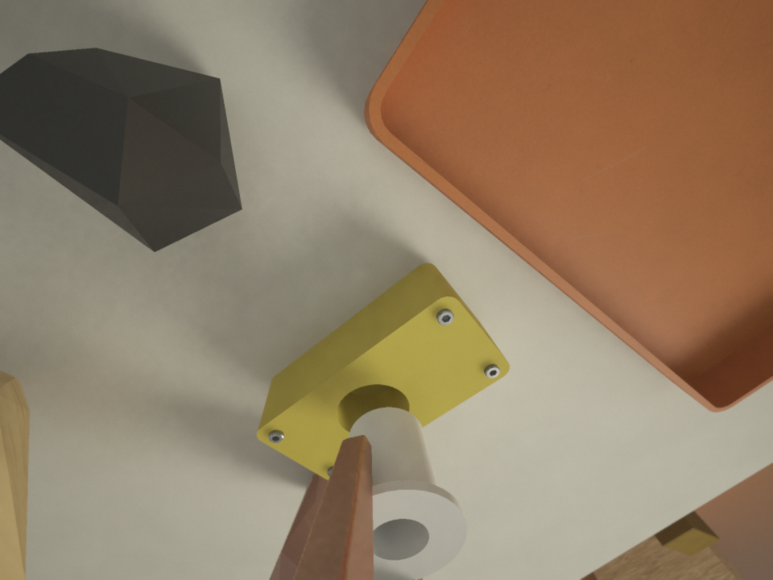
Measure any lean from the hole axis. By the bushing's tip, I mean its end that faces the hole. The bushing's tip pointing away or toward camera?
away
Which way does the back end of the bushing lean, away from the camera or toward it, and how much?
Toward the camera, 8 degrees.
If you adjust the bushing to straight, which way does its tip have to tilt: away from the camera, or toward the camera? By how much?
Toward the camera, 8 degrees
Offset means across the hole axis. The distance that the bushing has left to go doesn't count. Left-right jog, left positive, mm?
3 mm
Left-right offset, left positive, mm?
-3 mm
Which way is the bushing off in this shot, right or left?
It's off to the right.
